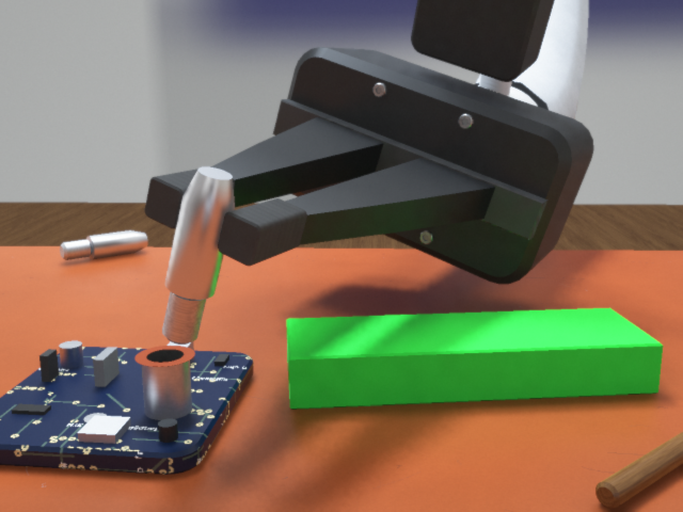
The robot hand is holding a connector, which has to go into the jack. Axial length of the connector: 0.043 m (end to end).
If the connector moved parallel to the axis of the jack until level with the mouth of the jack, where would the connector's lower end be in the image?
(180, 368)
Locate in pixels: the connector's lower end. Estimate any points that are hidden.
(178, 338)
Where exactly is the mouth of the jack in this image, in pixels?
(165, 355)
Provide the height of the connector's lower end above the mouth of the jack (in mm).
8 mm
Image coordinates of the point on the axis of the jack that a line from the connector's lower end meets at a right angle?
(163, 326)
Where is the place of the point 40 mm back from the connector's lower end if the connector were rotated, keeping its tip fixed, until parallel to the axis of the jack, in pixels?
(169, 173)
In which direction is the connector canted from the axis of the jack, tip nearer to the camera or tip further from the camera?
Further
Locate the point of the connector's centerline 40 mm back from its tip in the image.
(212, 185)
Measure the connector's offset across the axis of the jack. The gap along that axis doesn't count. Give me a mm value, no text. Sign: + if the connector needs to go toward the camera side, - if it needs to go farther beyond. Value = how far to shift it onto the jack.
-9
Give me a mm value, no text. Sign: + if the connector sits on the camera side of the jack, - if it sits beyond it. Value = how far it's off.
9
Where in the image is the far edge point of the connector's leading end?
(179, 331)
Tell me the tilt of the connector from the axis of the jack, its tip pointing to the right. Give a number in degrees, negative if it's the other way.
-13
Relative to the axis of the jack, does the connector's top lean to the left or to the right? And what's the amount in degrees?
Right, 13°
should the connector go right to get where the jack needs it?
no
